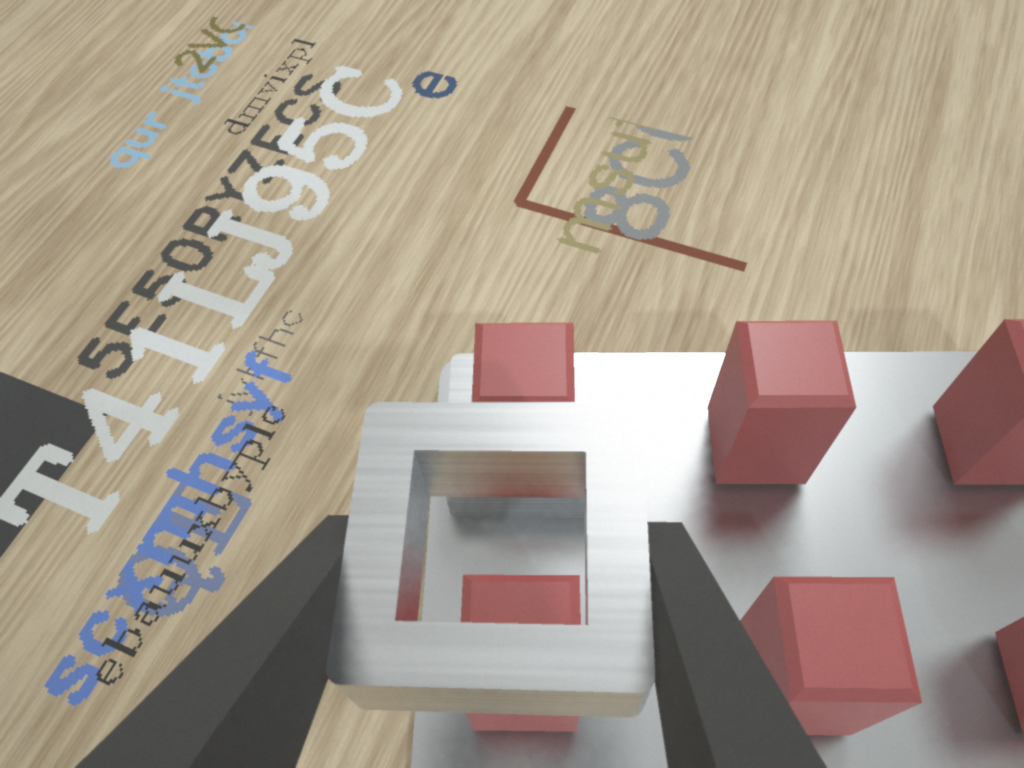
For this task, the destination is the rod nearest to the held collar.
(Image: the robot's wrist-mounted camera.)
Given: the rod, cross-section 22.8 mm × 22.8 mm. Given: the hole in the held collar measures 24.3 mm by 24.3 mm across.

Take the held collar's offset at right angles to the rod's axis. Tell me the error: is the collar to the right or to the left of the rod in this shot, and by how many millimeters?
To the left, 1 millimeter
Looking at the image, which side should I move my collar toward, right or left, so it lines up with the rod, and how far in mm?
Right, 1 mm
